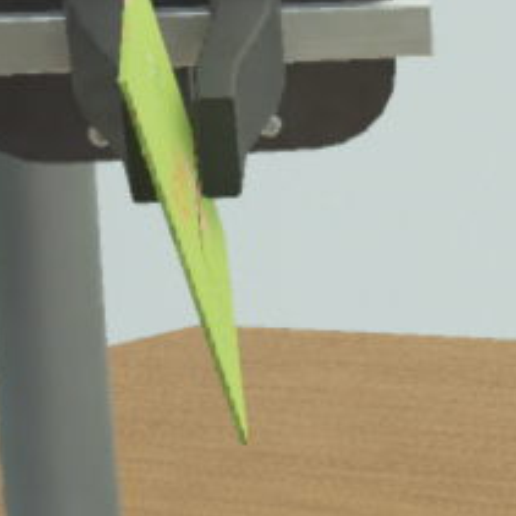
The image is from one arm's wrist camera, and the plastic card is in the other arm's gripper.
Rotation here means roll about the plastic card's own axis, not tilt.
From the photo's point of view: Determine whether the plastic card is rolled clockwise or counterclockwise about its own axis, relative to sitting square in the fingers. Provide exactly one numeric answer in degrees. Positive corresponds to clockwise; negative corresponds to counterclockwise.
-11.4

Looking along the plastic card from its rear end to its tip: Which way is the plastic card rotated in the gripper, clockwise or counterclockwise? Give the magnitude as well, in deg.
clockwise, 11.4°
